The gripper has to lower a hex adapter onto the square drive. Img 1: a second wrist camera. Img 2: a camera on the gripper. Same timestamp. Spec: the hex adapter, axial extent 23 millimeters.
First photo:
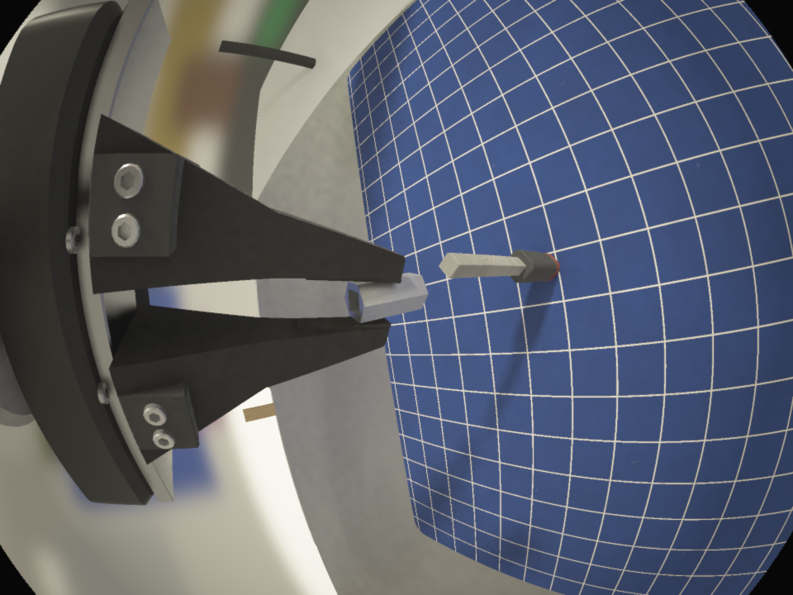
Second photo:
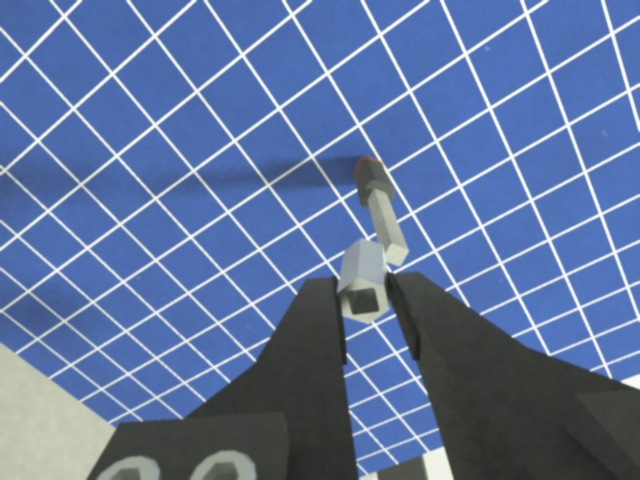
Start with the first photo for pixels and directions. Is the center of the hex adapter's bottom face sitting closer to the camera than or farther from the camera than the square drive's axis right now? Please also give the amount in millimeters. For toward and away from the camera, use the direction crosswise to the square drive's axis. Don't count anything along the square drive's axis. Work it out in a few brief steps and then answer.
The first photo: leading end at (416,290), square drive at (448,265)
The second photo: leading end at (365,257), square drive at (395,255)
Let g be the gap along the axis, d the offset away from the first photo's camera, and s the offset downward in the first photo
s ≈ 7.7 mm
In the first photo it looks 10.7 mm out along the axis: 0.65 g + 0.76 d - 0.05 s = 10.7
In the second photo it looks -1.9 mm out along the axis: 0.51 g - 0.86 d + 0.06 s = -1.9
Solving: g = 8.2 mm, d = 7.6 mm
So: Farther, 7.6 mm
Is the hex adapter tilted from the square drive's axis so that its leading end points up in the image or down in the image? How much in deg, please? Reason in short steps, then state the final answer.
Leading end at (416,290)
20 mm back along its center line: (363,300)
If it were straight, that would be at (365,294)
The difference has a component of 5.7 px down in the image
At about 3.42 px/mm, that's 5.7 / 3.42 = 1.7 mm
Its back end leans asin(1.7 / 20) = 5° that way, so its leading end points up in the image
So: Up, 5 degrees
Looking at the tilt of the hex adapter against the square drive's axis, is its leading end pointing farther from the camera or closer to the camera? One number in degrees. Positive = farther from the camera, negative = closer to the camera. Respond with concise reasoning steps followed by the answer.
Leading end at (416,290)
20 mm back along its center line: (363,300)
If it were straight, that would be at (365,294)
The difference has a component of 3.3 px farther from the camera
At about 1.86 px/mm, that's 3.3 / 1.86 = 1.8 mm
Its back end leans asin(1.8 / 20) = 5° that way, so its leading end points closer to the camera
So: -5
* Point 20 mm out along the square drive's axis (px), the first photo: (403,265)
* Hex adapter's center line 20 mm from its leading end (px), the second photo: (363,294)
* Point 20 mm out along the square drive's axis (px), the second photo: (407,292)
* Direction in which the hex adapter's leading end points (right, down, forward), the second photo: [0.14, -0.41, 0.90]
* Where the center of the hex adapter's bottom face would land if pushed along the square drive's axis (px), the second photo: (363,244)
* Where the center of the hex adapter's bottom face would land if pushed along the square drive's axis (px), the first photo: (433,288)
